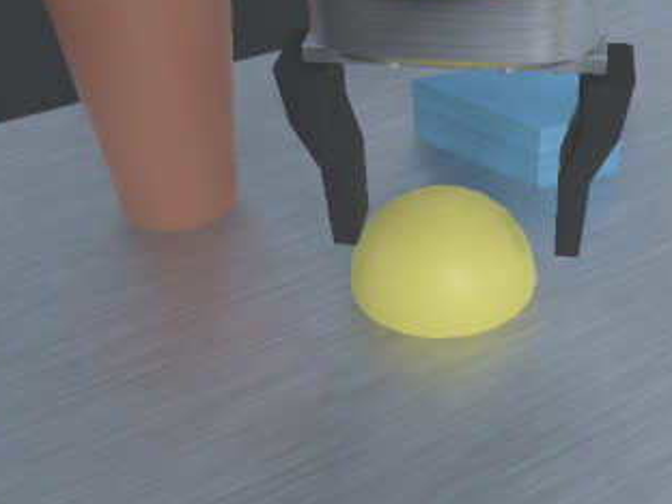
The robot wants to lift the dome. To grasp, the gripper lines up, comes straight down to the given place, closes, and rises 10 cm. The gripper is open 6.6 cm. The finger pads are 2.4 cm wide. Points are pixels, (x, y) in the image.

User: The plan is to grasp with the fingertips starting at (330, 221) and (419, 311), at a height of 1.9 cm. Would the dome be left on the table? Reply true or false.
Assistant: true
